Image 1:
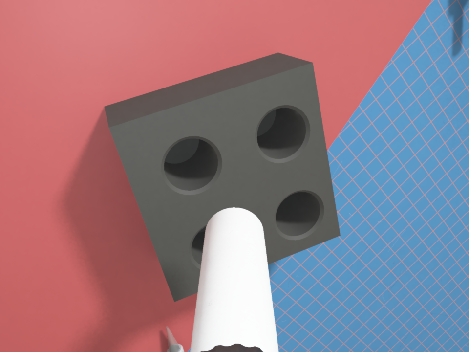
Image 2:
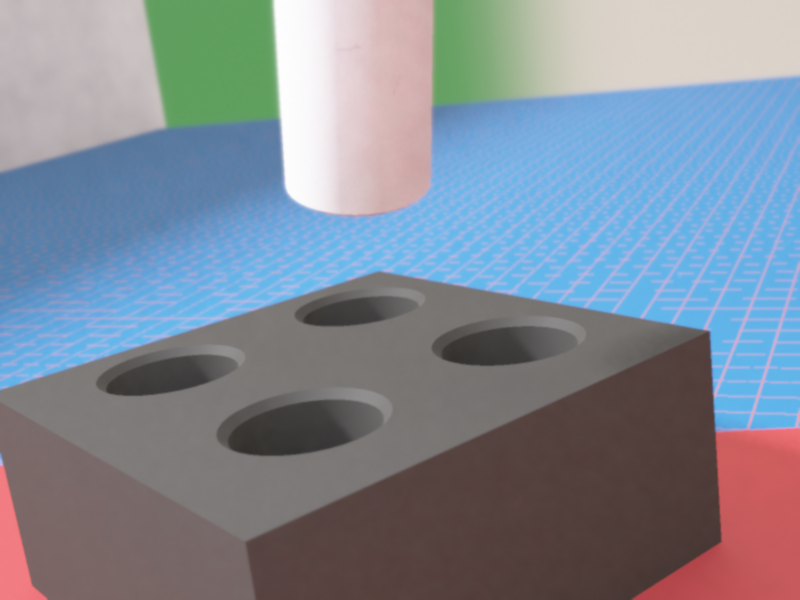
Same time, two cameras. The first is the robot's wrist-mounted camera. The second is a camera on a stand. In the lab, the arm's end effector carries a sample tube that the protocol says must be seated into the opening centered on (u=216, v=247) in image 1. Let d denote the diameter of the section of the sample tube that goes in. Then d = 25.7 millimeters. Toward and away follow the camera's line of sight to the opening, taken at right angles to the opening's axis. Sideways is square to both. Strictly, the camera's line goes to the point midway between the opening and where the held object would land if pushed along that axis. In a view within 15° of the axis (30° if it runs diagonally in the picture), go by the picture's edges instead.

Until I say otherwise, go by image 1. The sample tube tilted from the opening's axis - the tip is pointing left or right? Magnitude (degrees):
right, 15°

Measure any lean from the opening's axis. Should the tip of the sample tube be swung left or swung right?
It should be swung left.

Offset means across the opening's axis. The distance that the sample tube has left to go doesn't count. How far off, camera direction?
26 mm too close to the camera.

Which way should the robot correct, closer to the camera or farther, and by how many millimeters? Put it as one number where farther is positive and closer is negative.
+26 mm

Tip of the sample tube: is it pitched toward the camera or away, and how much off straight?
Away, 8°

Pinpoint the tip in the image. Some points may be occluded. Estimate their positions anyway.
[234, 233]

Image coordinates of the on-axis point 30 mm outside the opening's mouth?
[233, 278]

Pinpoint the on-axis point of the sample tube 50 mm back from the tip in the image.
[234, 302]

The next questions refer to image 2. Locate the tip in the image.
[358, 187]

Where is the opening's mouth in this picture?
[508, 339]

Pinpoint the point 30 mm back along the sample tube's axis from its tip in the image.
[354, 22]

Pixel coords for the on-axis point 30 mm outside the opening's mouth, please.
[492, 190]

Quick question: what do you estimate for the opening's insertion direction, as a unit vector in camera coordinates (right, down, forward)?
[0.12, 0.96, 0.26]

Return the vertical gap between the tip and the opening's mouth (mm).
36 mm

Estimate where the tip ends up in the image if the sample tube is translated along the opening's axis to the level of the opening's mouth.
[384, 375]

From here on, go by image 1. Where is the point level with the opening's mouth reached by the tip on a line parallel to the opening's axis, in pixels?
[213, 200]
